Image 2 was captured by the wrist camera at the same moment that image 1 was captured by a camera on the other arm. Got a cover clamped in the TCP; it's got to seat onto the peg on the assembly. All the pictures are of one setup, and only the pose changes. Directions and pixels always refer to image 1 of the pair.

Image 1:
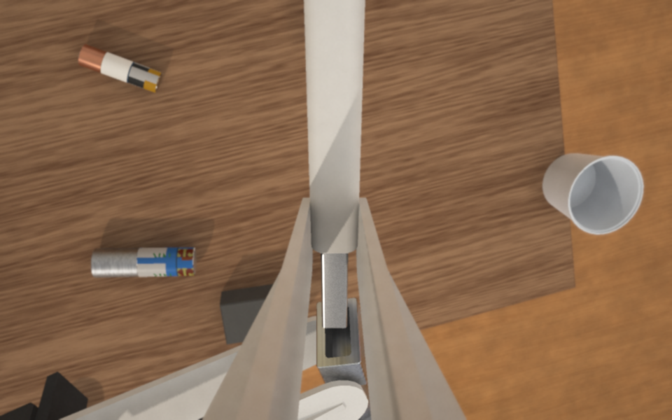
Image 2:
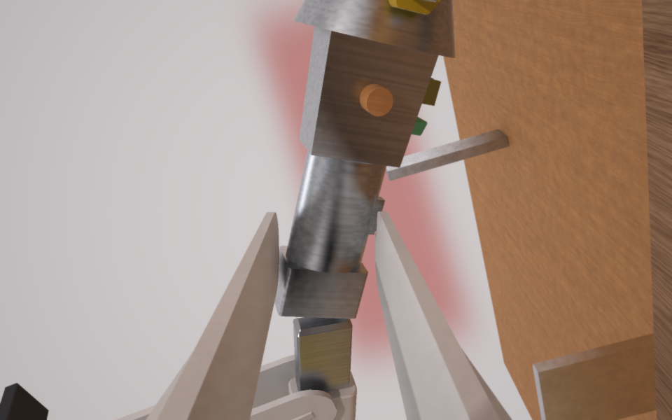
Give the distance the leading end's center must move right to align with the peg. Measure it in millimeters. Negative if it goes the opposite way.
-1.0

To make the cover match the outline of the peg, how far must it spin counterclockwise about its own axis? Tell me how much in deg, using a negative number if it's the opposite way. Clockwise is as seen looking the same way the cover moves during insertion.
0

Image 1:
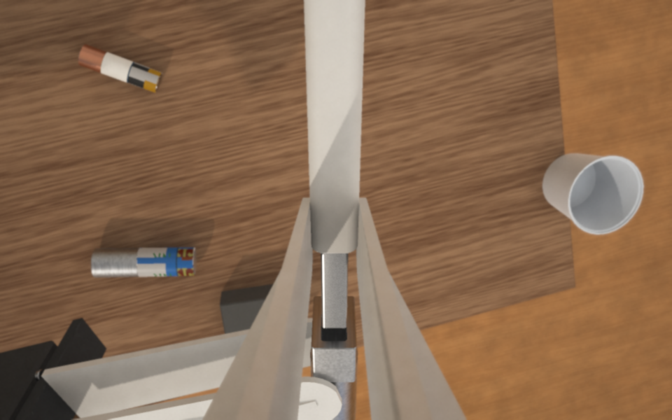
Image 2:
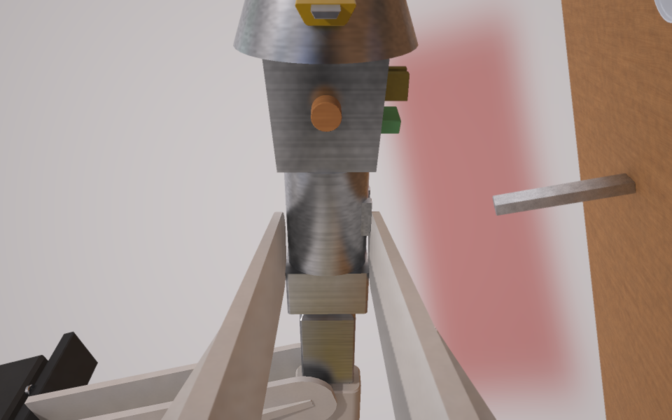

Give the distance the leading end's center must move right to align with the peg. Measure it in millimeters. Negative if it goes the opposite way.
0.2

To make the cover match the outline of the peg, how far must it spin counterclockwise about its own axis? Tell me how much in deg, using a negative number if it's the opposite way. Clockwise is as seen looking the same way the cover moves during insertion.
0

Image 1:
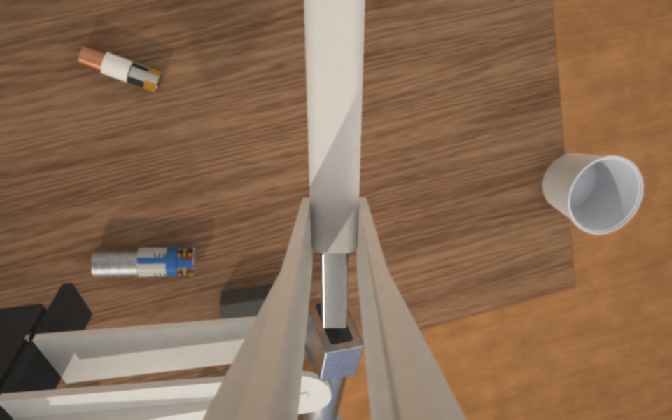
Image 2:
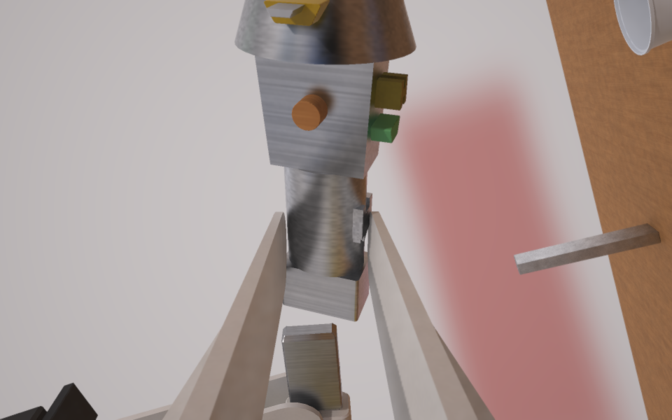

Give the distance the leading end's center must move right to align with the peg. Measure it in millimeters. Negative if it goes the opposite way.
0.2

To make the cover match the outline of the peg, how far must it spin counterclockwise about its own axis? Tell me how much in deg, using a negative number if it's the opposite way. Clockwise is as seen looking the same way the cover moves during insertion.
19

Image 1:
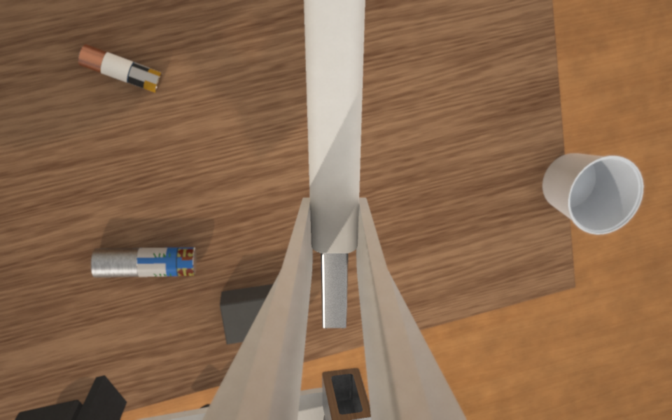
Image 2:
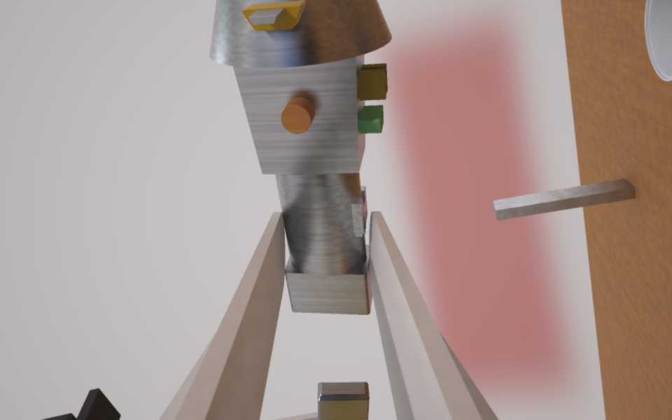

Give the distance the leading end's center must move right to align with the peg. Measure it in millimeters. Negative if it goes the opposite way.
-4.4

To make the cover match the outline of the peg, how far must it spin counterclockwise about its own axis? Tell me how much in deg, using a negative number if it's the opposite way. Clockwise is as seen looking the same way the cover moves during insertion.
10

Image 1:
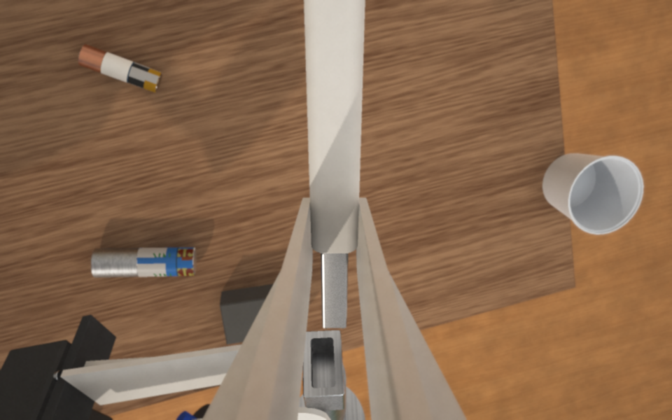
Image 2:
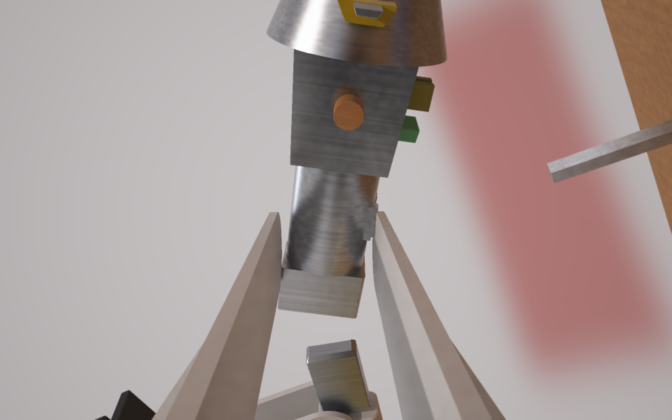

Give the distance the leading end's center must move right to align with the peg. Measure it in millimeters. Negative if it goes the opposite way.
4.3

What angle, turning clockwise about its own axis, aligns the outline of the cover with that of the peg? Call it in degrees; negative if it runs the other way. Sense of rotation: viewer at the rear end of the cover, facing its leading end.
-3

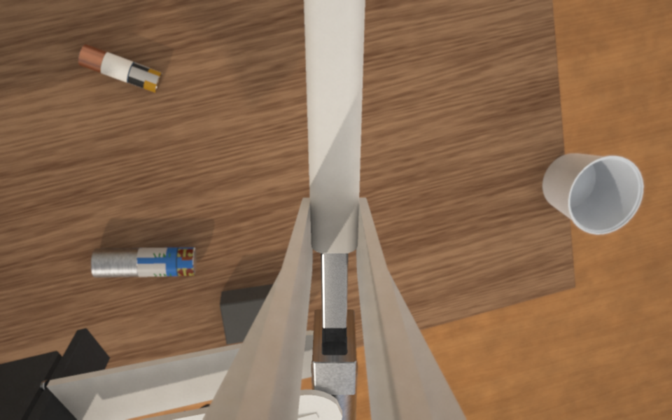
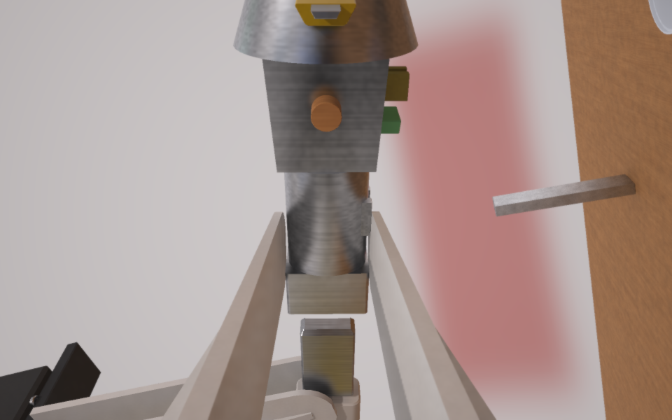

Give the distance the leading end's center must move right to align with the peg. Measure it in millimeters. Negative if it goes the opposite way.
0.0

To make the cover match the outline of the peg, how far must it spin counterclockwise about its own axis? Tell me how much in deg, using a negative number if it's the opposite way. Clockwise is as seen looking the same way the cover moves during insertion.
0
